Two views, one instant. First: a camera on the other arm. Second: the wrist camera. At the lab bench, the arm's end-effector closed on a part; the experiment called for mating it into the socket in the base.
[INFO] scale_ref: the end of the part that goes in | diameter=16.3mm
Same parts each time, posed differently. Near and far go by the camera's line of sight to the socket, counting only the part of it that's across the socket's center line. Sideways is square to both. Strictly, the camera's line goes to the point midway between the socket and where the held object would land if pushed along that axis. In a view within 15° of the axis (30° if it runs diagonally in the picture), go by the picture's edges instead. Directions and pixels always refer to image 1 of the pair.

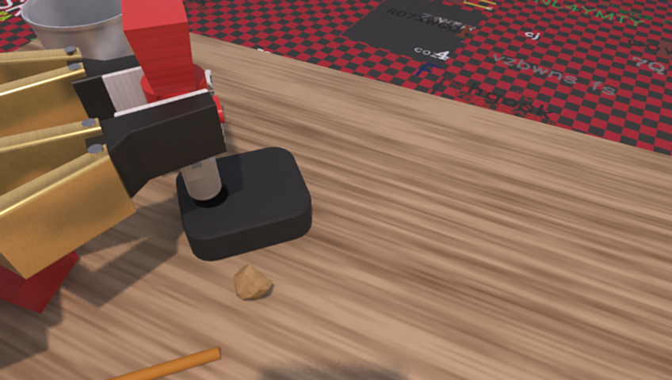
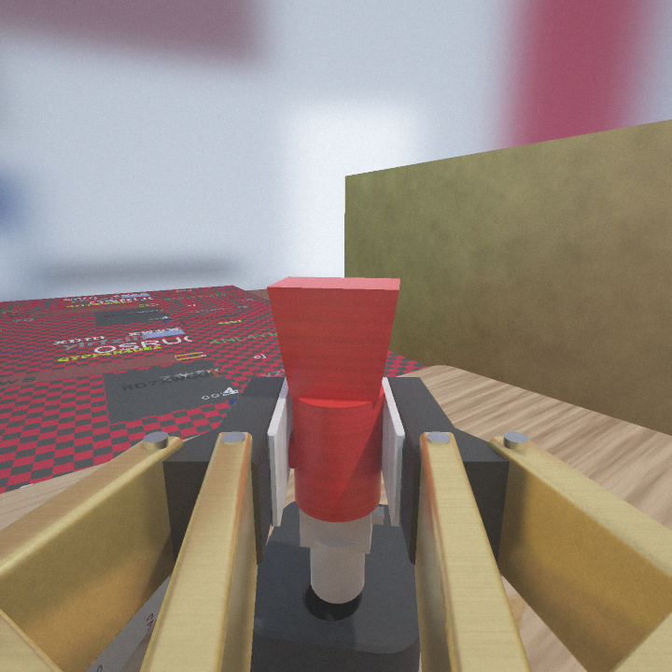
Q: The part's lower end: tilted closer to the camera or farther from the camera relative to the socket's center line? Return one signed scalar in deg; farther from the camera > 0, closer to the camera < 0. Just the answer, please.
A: 0

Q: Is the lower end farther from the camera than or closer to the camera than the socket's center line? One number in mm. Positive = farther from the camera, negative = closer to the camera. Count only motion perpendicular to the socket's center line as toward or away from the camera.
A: -1.9
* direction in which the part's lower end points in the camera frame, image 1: [-0.02, 0.69, 0.73]

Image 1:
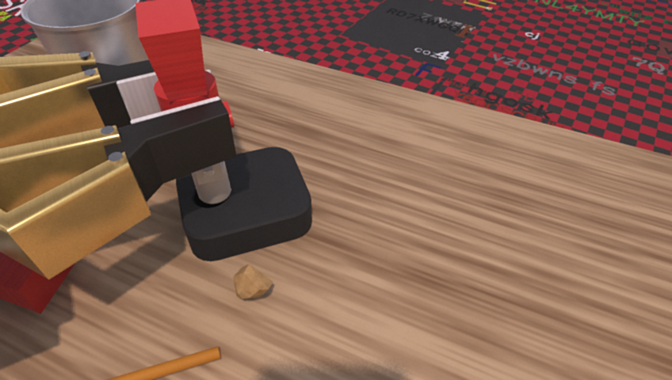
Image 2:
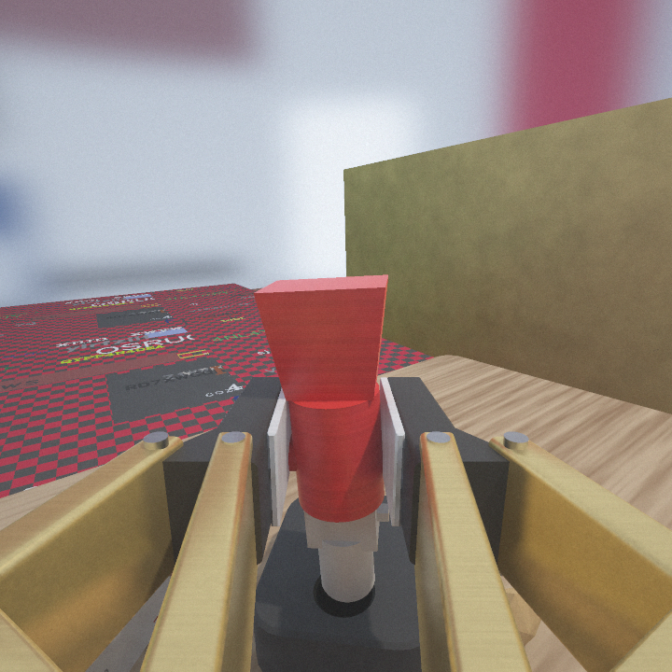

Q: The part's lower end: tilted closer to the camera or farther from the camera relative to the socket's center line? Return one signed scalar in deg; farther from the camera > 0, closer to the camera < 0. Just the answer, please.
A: -2

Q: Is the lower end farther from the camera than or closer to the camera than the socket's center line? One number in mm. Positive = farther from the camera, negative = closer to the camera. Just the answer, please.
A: -1.0
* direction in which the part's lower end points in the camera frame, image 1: [0.00, 0.71, 0.70]

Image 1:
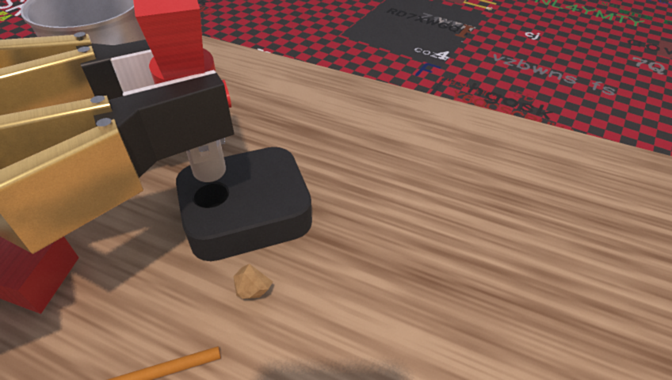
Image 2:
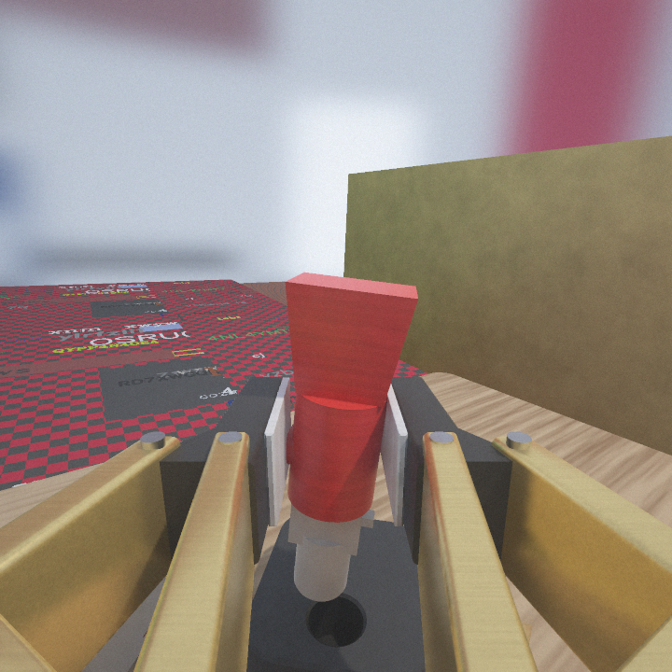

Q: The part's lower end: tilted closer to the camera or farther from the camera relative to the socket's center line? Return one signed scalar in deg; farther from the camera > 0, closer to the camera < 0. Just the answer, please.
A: 4

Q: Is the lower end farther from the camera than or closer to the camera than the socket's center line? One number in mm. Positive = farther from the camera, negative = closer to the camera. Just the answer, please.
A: 5.7
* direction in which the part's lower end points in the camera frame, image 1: [-0.04, 0.64, 0.76]
